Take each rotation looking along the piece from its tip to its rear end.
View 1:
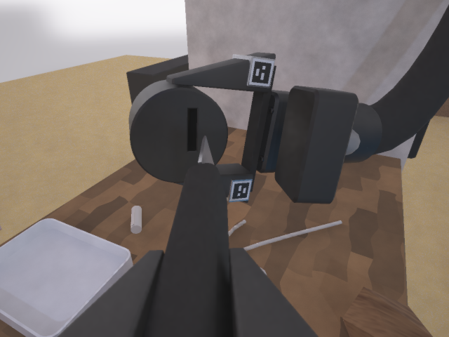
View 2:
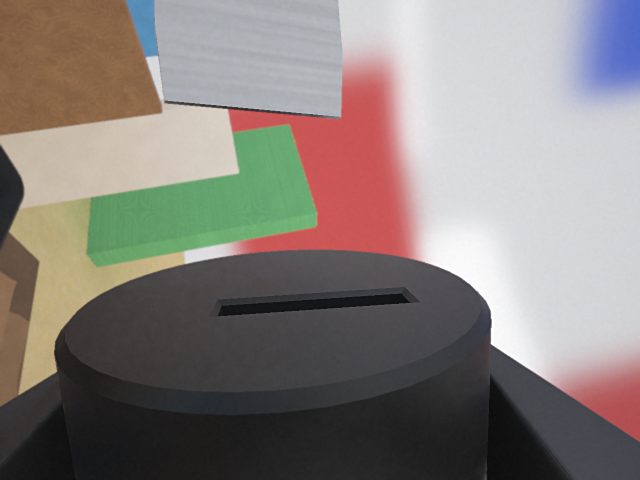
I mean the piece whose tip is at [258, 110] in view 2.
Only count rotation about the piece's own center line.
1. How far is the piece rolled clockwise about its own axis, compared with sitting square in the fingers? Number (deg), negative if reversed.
13
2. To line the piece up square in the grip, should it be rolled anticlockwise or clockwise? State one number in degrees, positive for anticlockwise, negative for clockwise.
13
